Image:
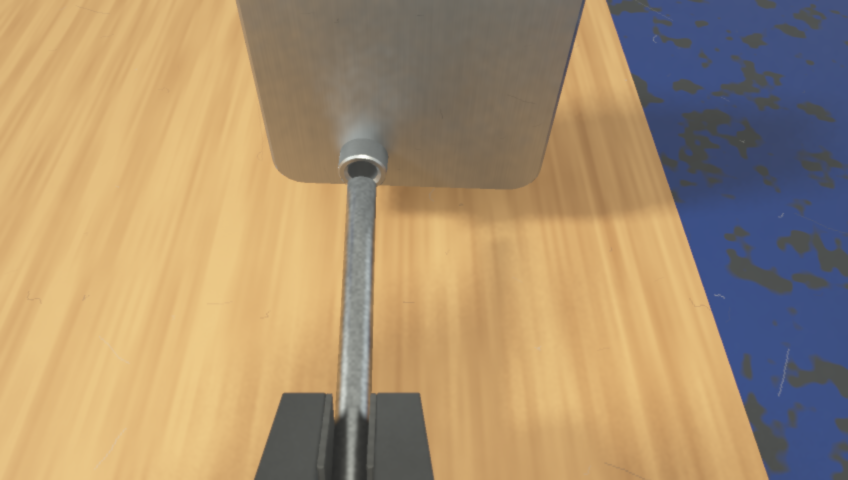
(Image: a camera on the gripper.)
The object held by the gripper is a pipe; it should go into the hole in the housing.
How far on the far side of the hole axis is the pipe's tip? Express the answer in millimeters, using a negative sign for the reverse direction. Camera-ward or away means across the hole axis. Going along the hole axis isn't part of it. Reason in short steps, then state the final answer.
Tip at [361, 185], hole at [362, 174]
Gap along the axis ≈ 3.5 mm
Pushed straight in, it lands at [363, 174]
Its miss has a component of 0.0 px away from the camera
Scale that way ≈ 2.97 px/mm
Offset = 0.0 / 2.97 = 0.0 mm
So: 0.0
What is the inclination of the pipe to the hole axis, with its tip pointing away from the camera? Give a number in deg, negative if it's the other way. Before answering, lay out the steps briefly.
Tip at [361, 185]
50 mm back along its center line: [353, 403]
If it were straight, that would be at [340, 392]
The difference has a component of 11.8 px away from the camera
At about 2.19 px/mm, that's 11.8 / 2.19 = 5.4 mm
Its rear end leans asin(5.4 / 50) = 6° that way, so its tip points toward the camera
So: -6
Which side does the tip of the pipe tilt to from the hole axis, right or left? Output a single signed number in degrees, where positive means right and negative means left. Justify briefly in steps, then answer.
Tip at [361, 185]
50 mm back along its center line: [353, 403]
If it were straight, that would be at [340, 392]
The difference has a component of 14.5 px right
At about 5.52 px/mm, that's 14.5 / 5.52 = 2.6 mm
Its rear end leans asin(2.6 / 50) = 3° that way, so its tip points left
So: -3
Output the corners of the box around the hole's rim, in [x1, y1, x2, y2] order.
[347, 163, 377, 184]
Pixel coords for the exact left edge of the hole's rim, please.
[347, 172]
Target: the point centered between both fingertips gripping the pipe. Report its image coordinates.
[353, 428]
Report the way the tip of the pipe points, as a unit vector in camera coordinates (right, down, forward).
[-0.02, -0.86, 0.51]
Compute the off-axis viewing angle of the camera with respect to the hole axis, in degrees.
47
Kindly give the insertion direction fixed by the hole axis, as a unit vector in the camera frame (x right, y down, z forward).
[0.01, -0.79, 0.61]
